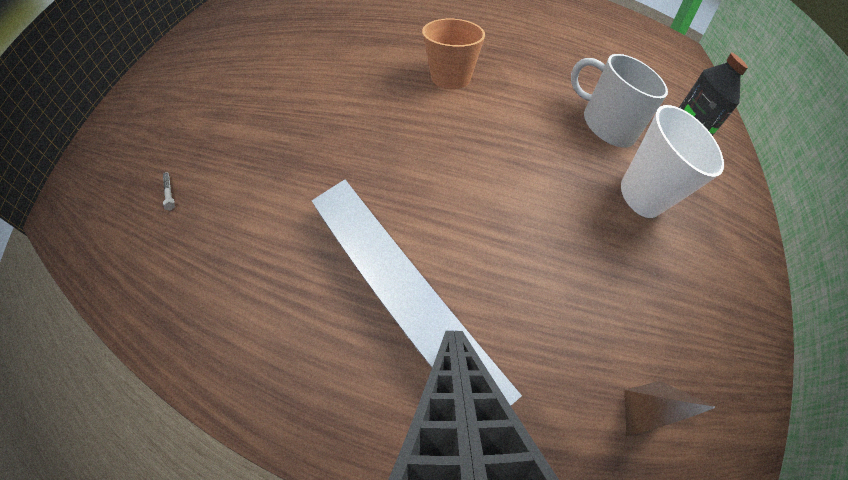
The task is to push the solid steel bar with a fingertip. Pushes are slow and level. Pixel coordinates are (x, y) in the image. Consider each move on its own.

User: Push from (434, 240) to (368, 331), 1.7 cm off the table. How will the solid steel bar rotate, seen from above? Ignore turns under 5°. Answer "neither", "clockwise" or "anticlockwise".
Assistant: anticlockwise

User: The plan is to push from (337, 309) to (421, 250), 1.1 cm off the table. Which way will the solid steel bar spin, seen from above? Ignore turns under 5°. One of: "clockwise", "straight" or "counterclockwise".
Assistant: clockwise

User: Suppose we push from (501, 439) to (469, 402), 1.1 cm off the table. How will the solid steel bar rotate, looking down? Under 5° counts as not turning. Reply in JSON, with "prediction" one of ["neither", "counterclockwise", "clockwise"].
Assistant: {"prediction": "neither"}

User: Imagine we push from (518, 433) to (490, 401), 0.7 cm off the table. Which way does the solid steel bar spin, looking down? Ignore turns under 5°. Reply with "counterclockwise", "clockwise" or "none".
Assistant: none

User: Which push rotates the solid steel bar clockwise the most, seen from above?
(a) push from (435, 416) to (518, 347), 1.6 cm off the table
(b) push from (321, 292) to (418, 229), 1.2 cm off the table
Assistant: (b)
